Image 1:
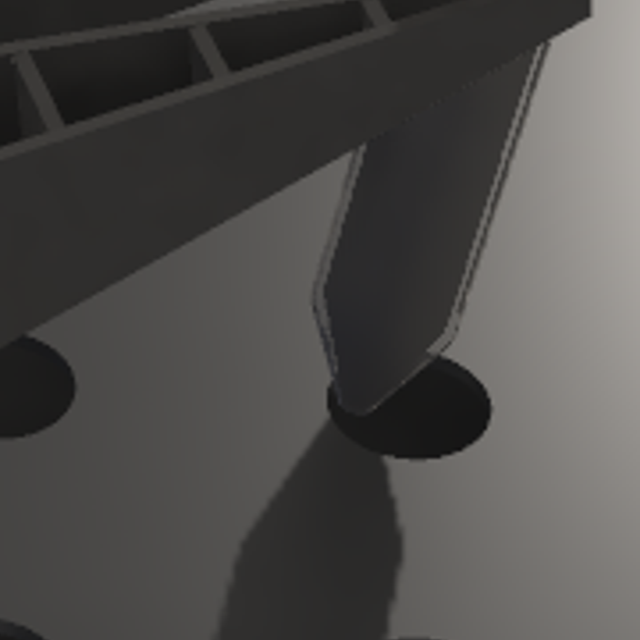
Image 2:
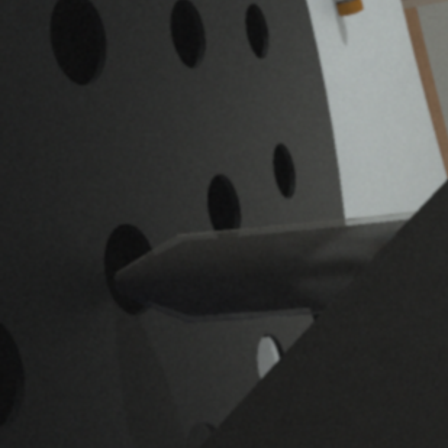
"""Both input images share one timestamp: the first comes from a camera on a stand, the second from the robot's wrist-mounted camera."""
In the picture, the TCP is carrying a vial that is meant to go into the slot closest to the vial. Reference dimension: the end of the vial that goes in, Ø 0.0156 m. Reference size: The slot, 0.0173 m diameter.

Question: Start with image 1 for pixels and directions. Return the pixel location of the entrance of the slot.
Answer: (409, 403)

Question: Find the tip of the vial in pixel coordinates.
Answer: (356, 401)

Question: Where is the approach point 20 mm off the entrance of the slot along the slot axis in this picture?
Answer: (424, 257)

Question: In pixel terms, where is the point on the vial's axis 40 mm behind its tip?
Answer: (441, 127)

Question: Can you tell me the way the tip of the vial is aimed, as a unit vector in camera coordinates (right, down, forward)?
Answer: [-0.16, 0.76, 0.63]

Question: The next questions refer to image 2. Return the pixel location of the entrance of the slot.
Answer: (132, 269)

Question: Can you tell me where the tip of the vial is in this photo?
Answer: (119, 282)

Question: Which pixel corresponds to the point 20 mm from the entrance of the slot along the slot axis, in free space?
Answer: (217, 259)

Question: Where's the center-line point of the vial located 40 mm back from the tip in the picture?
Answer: (322, 267)

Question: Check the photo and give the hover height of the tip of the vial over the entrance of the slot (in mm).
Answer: 0 mm

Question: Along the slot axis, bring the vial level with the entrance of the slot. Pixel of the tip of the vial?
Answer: (117, 282)

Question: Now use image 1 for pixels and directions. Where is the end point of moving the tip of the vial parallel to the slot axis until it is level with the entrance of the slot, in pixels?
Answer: (355, 405)

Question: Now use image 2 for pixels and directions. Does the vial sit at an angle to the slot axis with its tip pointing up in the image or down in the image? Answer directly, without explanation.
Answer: up

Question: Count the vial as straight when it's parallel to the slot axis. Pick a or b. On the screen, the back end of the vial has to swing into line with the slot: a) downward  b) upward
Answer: b

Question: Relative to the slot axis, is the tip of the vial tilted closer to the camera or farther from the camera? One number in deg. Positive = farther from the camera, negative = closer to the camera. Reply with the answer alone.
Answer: -9

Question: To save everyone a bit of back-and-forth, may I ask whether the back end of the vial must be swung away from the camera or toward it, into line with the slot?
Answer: Toward

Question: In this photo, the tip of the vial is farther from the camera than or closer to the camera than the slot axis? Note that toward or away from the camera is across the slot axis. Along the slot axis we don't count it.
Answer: closer

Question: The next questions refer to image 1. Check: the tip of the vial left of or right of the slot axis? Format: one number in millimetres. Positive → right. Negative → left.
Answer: -6
